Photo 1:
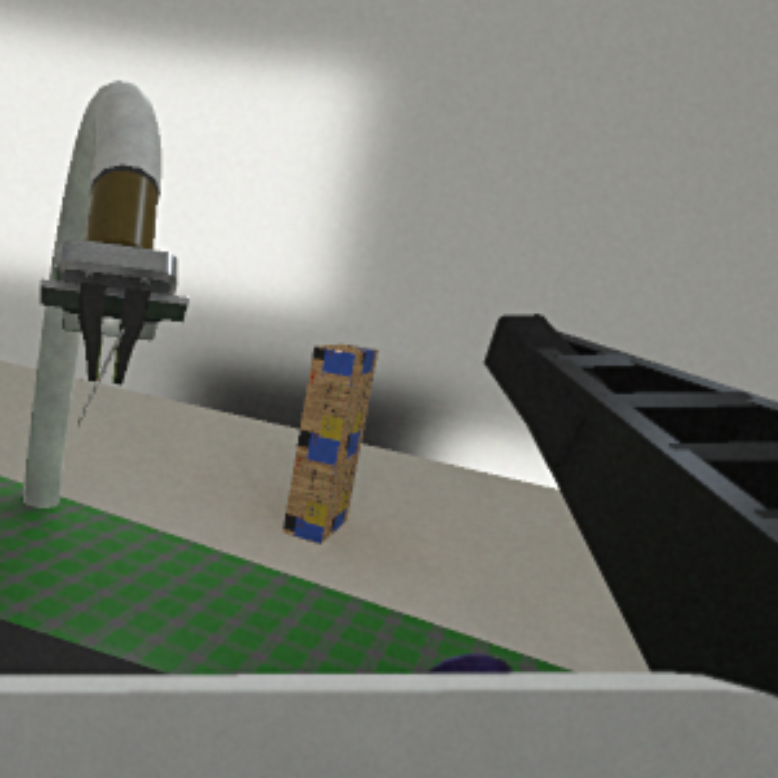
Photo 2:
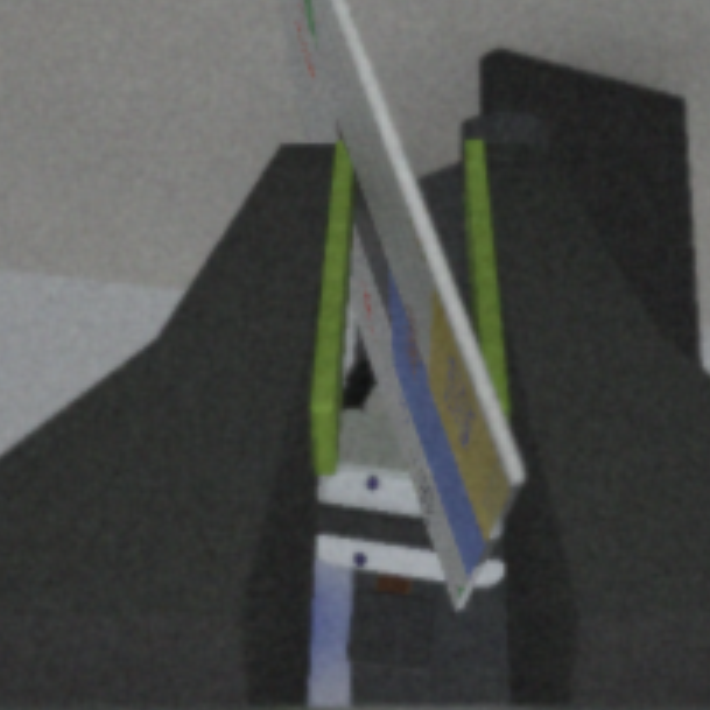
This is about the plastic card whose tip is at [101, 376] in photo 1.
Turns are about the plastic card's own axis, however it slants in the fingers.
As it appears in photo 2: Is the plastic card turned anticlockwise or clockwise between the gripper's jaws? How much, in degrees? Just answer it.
anticlockwise, 19 degrees

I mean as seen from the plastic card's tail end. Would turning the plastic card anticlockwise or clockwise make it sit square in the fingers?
clockwise

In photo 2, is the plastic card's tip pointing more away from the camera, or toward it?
away
